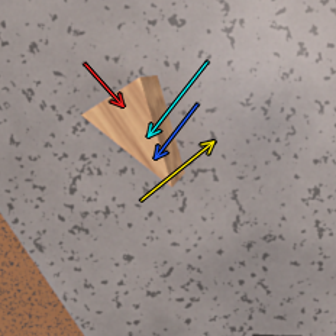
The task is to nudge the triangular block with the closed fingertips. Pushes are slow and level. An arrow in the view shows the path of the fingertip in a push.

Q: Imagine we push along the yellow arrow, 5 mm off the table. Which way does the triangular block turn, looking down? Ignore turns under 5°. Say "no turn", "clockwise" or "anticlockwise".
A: anticlockwise
